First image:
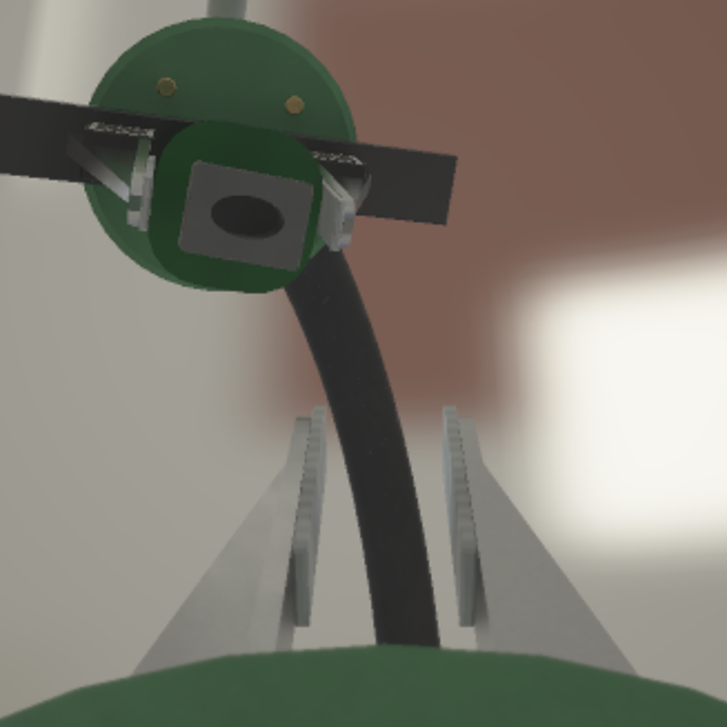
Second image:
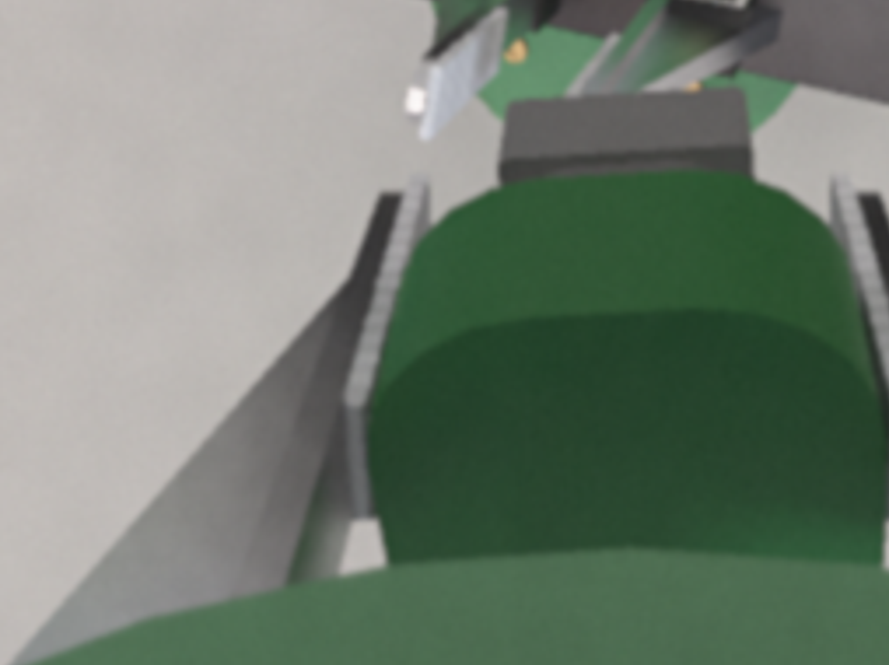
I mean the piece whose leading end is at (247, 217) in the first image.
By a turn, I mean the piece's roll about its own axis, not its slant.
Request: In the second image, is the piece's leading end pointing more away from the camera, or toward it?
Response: away
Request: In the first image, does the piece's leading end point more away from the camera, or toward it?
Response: toward
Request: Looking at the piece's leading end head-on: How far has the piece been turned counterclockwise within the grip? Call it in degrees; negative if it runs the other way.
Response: -4
